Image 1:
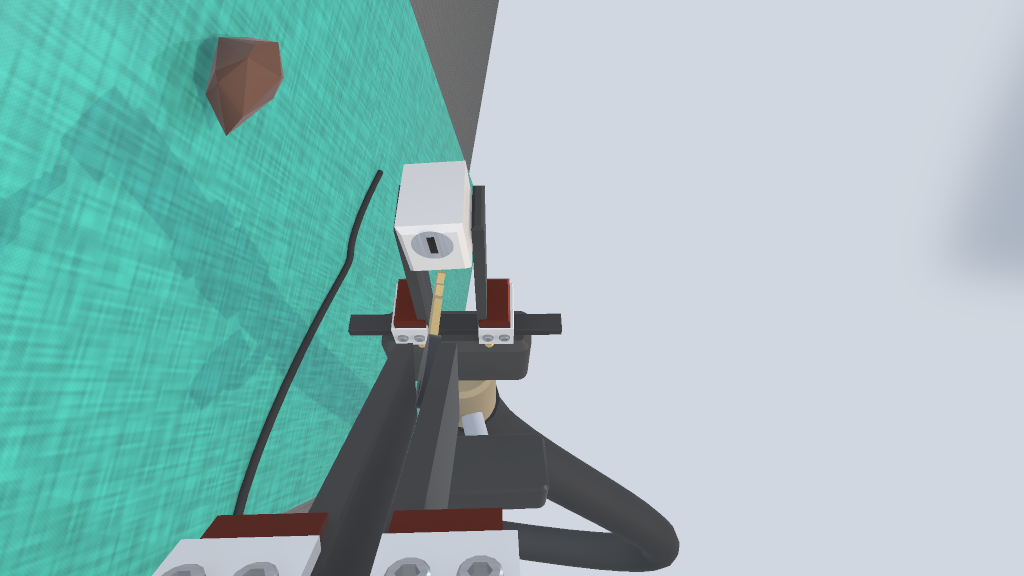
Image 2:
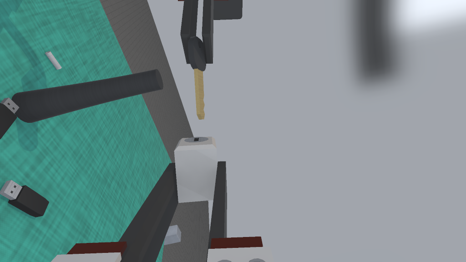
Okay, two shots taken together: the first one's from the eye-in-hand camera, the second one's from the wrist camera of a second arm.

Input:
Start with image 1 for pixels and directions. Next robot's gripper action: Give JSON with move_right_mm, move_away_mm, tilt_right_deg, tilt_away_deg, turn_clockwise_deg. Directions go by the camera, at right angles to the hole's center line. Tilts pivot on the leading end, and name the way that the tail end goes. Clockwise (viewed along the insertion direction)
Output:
{"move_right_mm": -3.5, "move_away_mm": 1.0, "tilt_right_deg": 2, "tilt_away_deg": 8, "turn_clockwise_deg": -20}
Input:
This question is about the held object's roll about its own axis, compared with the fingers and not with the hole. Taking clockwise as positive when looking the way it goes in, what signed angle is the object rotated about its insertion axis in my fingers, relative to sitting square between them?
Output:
16°
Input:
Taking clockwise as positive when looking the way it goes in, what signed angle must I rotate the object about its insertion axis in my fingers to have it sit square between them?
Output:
-16°
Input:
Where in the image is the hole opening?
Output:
(432, 245)
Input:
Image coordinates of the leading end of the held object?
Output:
(440, 273)
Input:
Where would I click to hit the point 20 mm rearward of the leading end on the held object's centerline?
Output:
(434, 321)
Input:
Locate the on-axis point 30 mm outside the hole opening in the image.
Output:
(425, 323)
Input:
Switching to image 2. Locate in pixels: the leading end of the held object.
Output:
(201, 119)
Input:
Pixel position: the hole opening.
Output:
(196, 139)
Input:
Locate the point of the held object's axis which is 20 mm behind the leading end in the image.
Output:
(199, 84)
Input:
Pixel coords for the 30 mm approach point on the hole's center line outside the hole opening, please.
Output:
(193, 87)
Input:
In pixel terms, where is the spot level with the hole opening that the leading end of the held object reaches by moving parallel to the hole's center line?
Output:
(202, 139)
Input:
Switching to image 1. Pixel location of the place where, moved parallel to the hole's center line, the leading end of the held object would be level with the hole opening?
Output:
(443, 244)
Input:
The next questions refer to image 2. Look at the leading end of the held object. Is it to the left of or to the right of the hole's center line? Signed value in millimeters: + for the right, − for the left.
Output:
3.6
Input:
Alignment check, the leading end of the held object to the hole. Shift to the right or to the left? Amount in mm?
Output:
3.6 mm left
